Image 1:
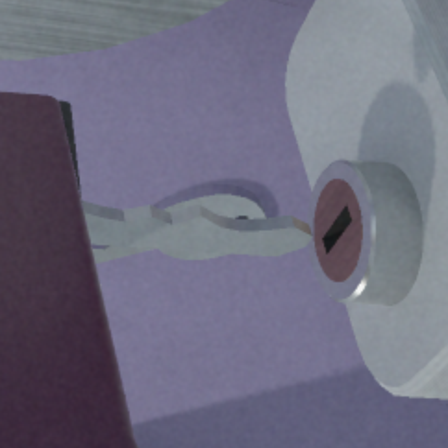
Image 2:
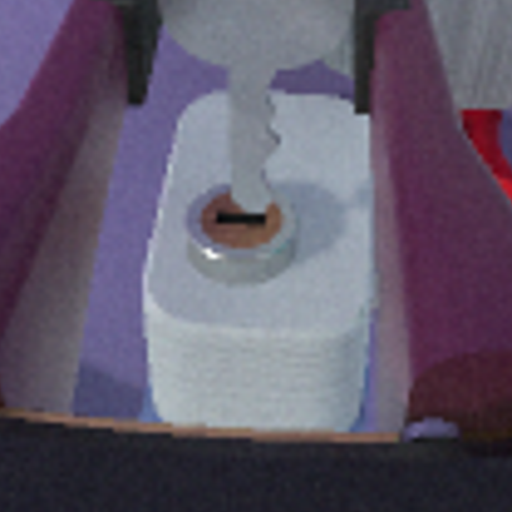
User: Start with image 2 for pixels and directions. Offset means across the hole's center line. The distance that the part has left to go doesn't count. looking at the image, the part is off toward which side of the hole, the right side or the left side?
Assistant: the right side

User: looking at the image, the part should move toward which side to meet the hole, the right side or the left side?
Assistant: the left side

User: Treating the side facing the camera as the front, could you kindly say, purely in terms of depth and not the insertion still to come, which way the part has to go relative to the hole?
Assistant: Toward the back

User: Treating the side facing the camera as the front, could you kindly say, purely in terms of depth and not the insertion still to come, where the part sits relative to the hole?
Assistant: In front of it
